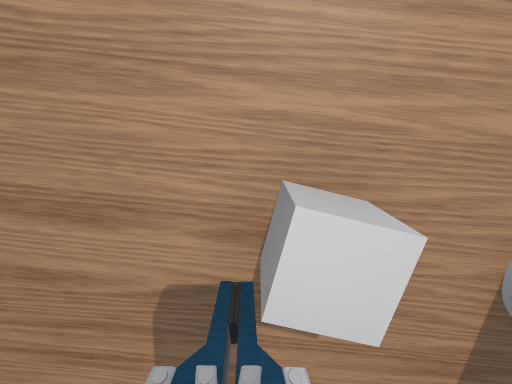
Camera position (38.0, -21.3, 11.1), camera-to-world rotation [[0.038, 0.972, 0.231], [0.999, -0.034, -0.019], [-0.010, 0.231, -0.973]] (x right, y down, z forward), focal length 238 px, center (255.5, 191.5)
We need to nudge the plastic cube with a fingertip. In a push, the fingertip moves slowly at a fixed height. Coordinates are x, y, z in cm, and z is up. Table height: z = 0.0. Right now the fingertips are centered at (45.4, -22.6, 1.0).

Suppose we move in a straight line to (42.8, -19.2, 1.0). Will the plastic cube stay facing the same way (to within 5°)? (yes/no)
no

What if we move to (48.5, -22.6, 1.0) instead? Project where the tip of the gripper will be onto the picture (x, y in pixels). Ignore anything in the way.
(241, 345)
